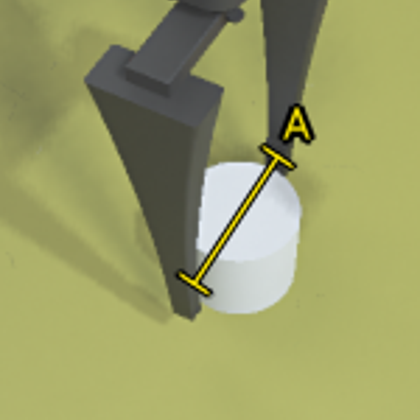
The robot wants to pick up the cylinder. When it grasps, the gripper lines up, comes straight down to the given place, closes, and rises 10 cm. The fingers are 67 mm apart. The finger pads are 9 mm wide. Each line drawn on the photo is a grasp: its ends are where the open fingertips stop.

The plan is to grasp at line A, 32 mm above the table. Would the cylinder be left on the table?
No.
